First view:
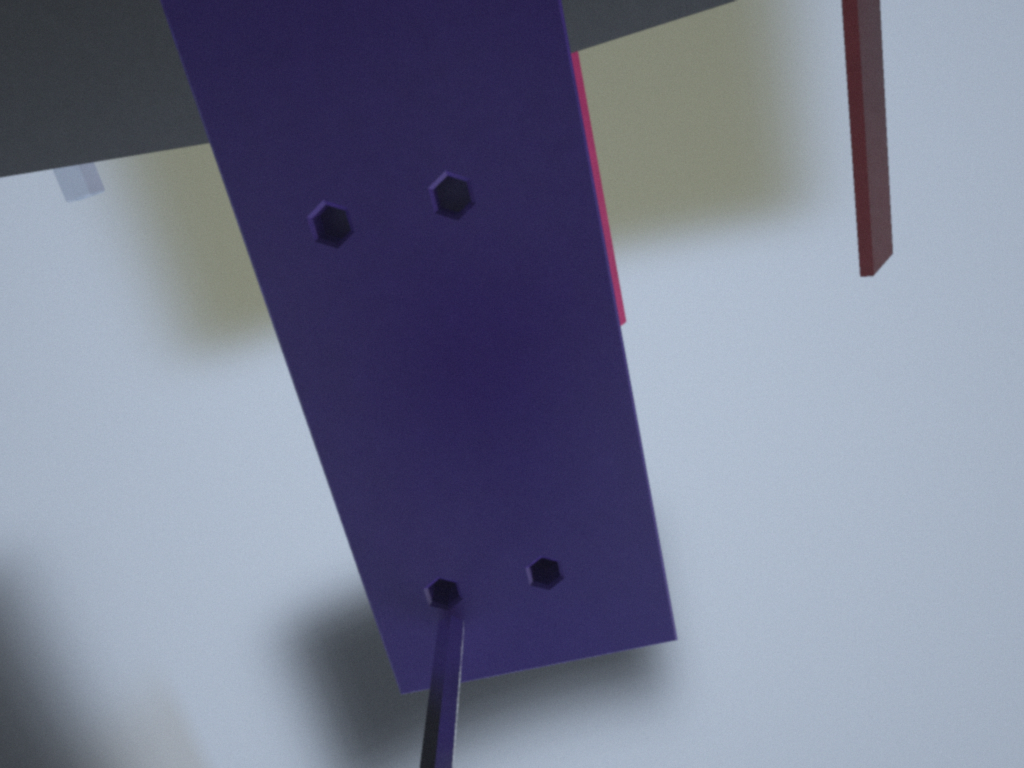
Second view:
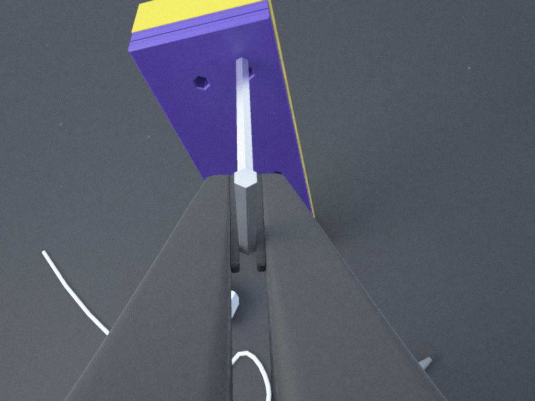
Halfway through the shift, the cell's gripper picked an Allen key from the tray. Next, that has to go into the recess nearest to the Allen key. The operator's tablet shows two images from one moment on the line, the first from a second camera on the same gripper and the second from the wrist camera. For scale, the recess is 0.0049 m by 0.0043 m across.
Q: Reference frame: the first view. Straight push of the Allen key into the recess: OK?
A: No. Turn the Allen key 14° anticlockwise, as seen from its rear end. Shift the Allen key 2 mm to the left and 5 mm toward the viewer. Then guide it straight in.
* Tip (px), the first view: x=451, y=626
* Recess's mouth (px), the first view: x=443, y=593
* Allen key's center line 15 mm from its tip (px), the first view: x=443, y=700
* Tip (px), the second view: x=242, y=62
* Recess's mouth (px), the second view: x=246, y=73
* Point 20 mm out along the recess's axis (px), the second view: x=247, y=115
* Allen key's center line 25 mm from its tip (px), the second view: x=243, y=117
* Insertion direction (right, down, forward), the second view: [-0.06, -0.82, 0.57]
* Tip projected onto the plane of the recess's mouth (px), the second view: x=242, y=60
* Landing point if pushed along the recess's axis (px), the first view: x=451, y=621

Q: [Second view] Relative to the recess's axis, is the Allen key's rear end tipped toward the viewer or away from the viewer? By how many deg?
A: 0°
